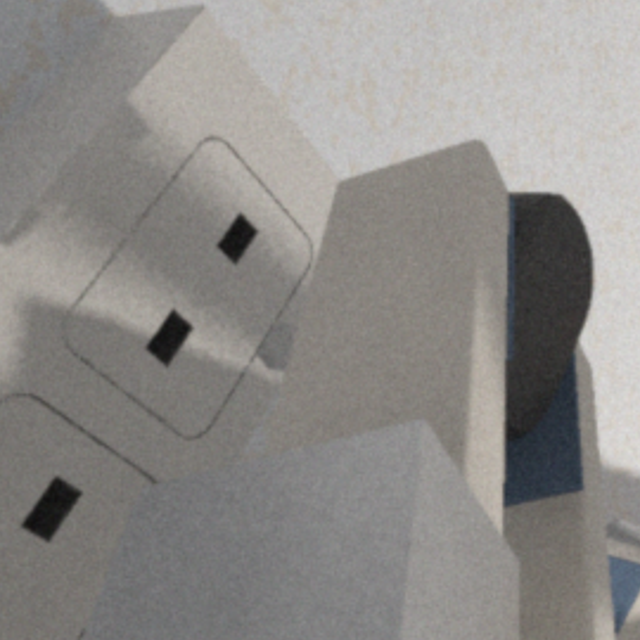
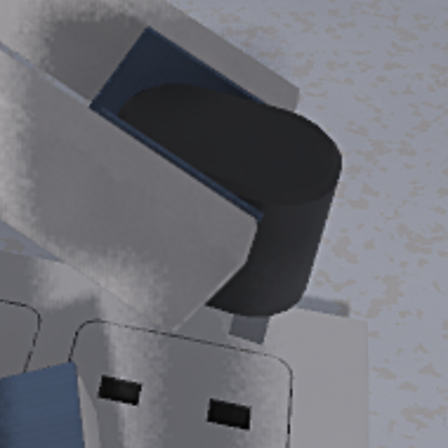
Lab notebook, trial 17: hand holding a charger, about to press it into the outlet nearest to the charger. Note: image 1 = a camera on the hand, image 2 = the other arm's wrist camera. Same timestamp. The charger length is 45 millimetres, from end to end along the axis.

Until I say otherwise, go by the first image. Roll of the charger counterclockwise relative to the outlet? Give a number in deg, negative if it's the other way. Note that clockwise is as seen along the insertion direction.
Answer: -7

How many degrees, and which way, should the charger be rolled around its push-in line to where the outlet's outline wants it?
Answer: 7° counterclockwise.

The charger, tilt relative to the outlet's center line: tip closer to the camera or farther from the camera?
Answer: closer

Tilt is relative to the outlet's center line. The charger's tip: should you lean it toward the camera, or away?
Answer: away

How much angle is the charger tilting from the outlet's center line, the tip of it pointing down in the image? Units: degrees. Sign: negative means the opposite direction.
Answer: 1

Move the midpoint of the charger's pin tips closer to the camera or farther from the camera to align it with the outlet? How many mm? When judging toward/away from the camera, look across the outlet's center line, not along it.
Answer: closer, 0.4 mm

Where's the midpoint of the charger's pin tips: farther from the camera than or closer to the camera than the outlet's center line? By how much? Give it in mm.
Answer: farther, 0.4 mm

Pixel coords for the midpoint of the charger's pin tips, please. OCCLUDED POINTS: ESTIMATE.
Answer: (307, 294)

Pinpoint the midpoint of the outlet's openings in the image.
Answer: (205, 286)

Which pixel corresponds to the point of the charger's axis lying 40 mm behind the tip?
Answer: (519, 310)

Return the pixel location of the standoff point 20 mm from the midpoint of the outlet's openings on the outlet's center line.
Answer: (283, 294)

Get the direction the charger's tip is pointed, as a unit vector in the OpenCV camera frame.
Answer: [-0.88, 0.00, 0.48]

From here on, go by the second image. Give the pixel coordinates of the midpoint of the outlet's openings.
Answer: (173, 402)

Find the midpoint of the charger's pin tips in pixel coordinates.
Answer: (189, 314)

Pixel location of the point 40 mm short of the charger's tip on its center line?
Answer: (223, 155)

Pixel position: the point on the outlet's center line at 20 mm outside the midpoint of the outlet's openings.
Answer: (183, 332)

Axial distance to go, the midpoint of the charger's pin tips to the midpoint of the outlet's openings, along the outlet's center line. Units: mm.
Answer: 25.1 mm

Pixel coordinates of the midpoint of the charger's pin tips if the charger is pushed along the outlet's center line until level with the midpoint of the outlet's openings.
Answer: (176, 403)

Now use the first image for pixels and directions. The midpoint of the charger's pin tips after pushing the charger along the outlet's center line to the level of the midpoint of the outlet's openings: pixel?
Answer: (207, 284)
